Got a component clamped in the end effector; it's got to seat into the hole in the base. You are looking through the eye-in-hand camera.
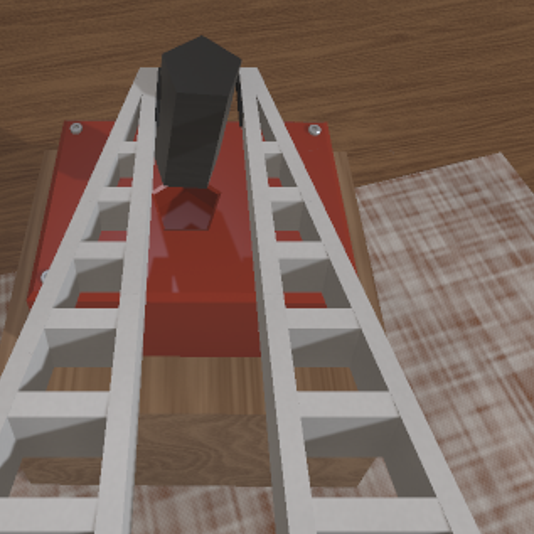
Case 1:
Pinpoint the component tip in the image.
(185, 161)
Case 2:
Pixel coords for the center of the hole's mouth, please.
(186, 202)
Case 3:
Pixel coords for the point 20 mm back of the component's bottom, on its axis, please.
(192, 121)
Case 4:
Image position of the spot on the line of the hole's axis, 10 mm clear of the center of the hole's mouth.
(185, 183)
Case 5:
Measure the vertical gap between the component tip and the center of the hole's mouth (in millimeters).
20
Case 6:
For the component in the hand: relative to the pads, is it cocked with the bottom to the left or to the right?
left
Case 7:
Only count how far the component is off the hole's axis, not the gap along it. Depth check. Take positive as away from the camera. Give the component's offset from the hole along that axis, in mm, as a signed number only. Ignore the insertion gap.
+1
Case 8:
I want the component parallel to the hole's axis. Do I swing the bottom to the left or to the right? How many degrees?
6° right
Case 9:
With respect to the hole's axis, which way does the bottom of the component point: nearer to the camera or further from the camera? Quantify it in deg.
4° further
